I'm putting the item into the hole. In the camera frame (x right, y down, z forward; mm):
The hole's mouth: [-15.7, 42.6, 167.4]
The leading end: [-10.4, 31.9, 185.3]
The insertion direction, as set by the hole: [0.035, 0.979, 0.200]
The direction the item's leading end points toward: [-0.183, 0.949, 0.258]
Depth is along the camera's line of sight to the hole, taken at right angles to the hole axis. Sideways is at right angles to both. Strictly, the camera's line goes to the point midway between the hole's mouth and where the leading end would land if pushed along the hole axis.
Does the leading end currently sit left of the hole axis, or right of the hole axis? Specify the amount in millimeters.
7 mm right
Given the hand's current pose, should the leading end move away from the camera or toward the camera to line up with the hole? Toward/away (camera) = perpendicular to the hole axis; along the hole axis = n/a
toward
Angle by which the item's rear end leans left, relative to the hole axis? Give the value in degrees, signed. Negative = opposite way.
-12
